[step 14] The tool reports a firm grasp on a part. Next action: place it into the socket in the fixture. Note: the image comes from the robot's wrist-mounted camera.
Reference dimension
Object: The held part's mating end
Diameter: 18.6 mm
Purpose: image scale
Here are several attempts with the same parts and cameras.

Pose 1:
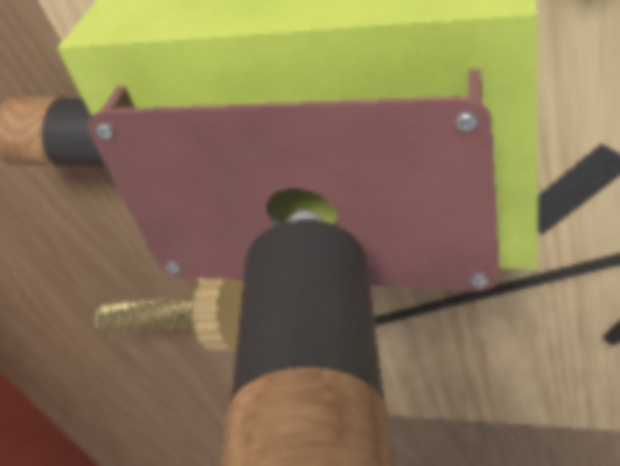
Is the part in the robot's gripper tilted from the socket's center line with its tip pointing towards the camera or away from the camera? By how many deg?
away, 11.8°
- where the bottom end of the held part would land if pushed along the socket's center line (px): (307,214)

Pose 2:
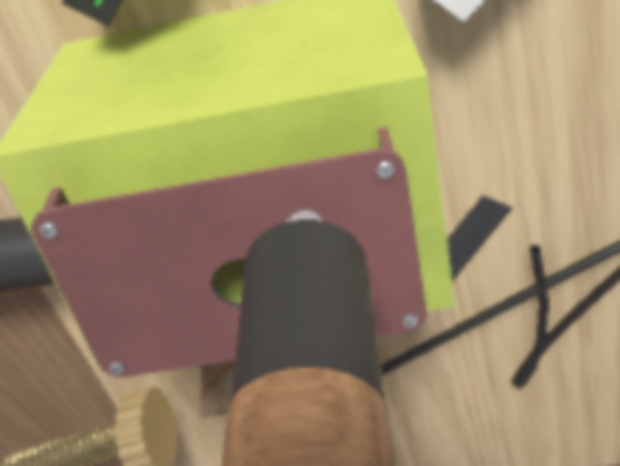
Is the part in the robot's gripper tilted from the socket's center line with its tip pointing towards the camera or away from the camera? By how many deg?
away, 0.1°
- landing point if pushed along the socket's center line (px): (305,213)

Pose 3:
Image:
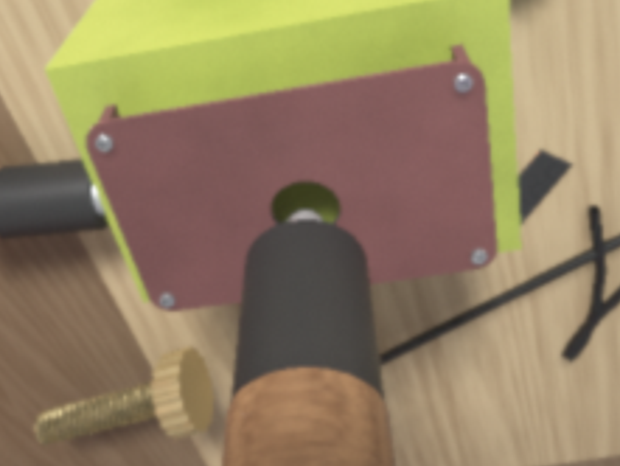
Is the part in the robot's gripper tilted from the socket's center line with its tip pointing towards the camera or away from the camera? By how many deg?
0.0°
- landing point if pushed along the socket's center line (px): (305,209)

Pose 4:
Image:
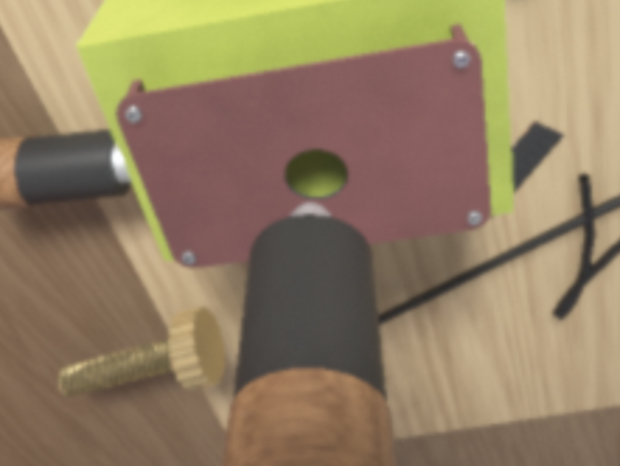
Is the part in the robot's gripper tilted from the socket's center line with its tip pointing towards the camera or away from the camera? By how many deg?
away, 0.1°
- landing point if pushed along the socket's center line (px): (309,160)

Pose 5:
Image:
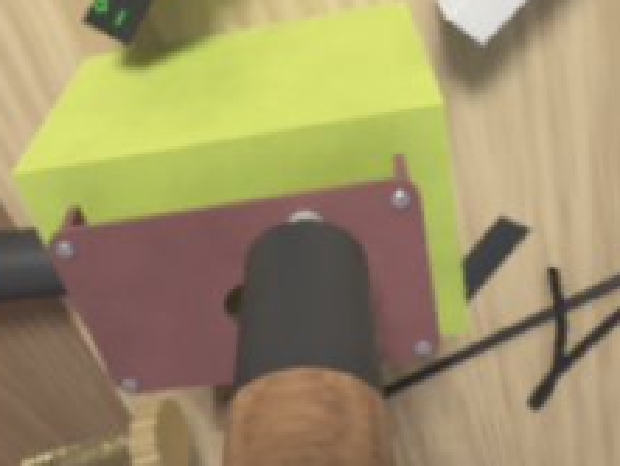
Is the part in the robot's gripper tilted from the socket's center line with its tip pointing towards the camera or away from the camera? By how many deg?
0.0°
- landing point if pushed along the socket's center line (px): (305,221)

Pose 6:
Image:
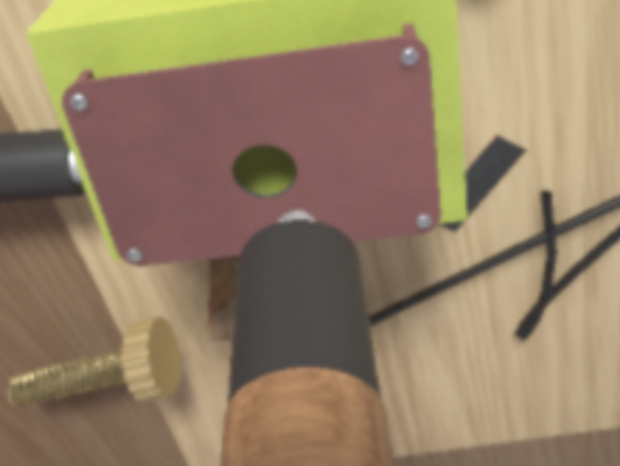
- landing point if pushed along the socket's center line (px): (297,172)

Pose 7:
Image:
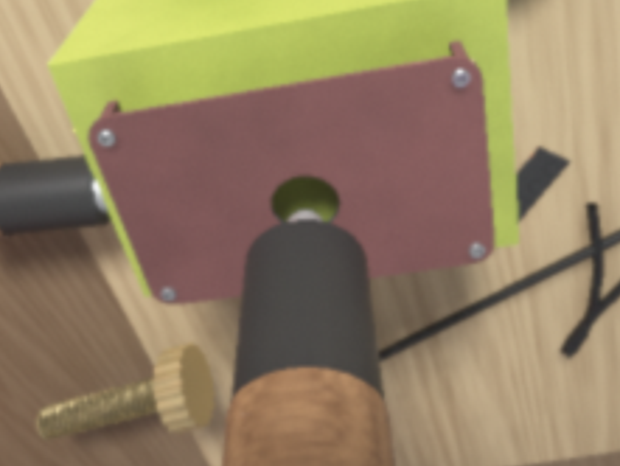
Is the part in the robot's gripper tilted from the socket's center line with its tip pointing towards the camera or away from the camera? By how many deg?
0.0°
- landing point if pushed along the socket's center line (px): (305,204)

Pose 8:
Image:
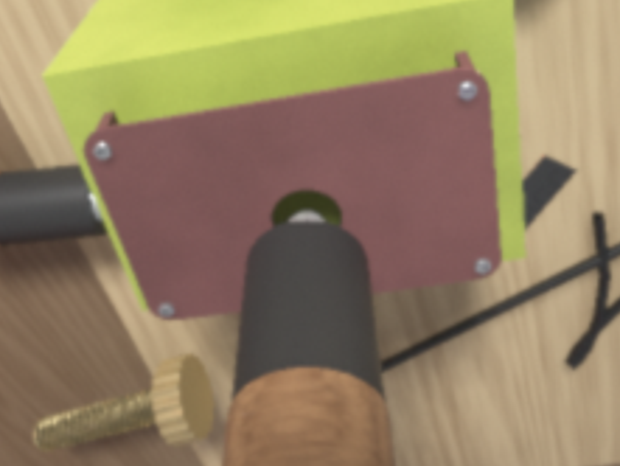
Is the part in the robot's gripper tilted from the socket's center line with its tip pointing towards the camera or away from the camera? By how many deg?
away, 0.1°
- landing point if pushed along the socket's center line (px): (306,218)
